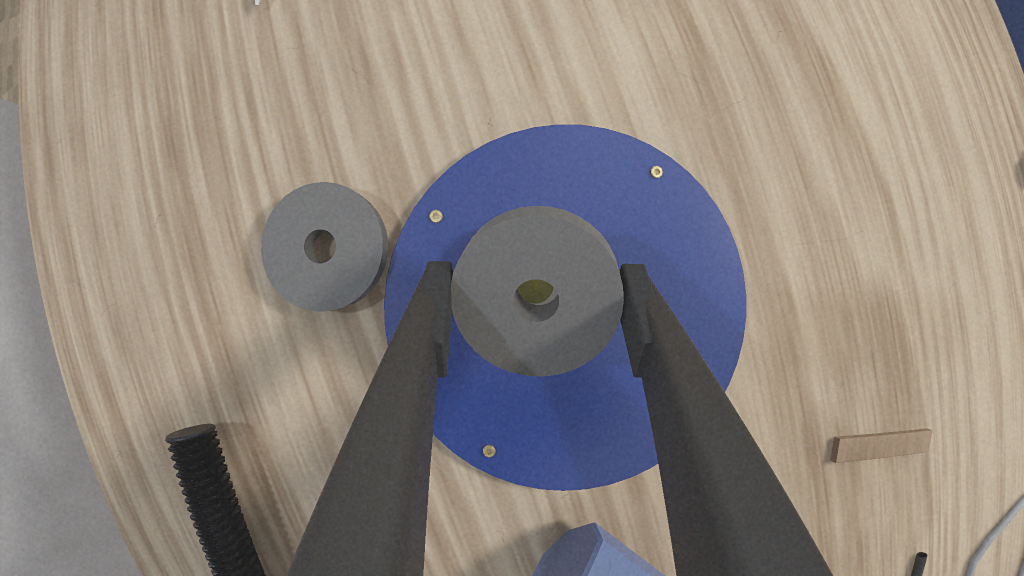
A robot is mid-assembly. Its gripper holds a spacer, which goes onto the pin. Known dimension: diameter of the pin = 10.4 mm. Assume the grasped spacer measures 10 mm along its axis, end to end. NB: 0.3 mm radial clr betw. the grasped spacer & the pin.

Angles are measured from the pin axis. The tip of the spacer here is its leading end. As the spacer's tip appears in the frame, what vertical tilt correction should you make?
Tip tilted down
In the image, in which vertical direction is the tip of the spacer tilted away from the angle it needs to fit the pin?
Up
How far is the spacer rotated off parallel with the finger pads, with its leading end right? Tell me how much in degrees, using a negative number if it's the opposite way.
7
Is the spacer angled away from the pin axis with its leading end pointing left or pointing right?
right
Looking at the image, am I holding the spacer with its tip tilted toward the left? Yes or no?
No
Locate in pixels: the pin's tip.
(535, 284)
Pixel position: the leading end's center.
(538, 285)
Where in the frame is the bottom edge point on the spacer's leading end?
(539, 356)
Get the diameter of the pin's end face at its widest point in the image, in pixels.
38 px
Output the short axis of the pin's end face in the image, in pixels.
37 px
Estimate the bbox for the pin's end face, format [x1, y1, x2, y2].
[516, 265, 553, 303]
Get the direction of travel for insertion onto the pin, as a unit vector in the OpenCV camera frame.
[-0.05, -0.02, 1.00]
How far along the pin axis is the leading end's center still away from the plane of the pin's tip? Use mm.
Unclear from nearly end-on: roughly 0 to 14 mm. A side view would help.
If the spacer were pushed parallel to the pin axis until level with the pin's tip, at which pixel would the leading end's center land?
(535, 284)
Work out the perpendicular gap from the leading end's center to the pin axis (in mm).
0.0 mm
